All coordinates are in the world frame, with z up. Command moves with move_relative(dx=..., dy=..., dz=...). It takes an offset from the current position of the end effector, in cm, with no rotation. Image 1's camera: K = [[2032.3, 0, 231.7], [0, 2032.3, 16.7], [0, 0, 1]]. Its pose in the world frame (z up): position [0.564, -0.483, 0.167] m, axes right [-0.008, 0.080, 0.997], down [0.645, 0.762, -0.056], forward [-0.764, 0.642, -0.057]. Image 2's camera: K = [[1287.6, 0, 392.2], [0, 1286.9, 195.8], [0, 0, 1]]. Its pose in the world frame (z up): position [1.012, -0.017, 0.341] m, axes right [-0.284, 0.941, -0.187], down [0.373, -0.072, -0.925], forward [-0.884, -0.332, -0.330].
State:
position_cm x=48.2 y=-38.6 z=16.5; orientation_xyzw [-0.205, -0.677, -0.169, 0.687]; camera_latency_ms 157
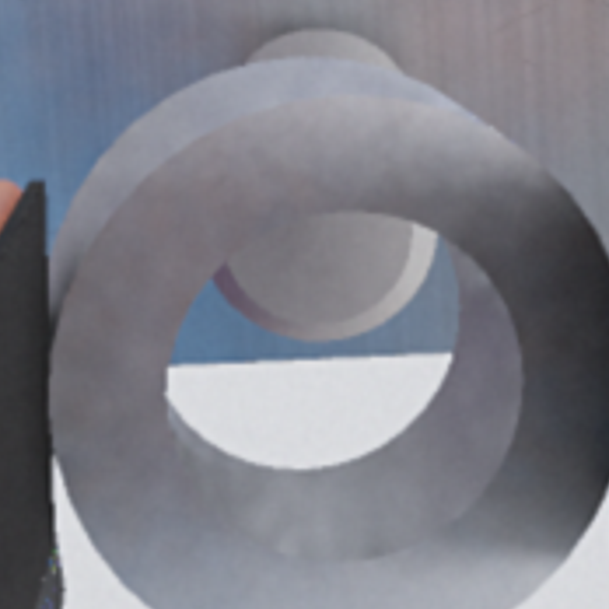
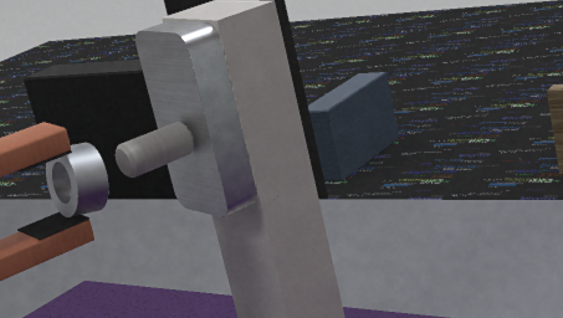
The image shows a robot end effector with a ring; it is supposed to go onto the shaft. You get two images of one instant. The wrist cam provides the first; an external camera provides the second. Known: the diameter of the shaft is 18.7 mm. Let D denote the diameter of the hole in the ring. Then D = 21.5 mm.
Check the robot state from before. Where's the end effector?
x=48.2 y=-38.6 z=16.5

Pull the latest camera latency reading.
157 ms
